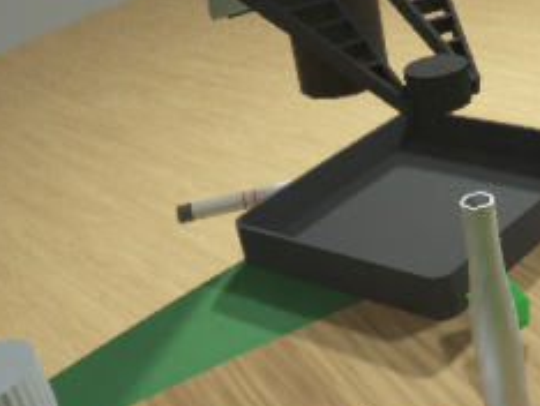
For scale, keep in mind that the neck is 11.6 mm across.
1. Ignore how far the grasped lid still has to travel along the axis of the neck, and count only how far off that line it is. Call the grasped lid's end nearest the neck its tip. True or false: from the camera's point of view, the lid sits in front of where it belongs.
True
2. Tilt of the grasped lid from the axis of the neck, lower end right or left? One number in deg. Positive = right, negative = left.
0
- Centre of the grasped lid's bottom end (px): (440, 102)
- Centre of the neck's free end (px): (476, 200)
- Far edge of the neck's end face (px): (475, 192)
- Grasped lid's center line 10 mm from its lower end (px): (435, 69)
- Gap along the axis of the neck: 52.5 mm
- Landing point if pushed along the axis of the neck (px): (463, 261)
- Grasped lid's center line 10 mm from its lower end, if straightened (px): (435, 69)
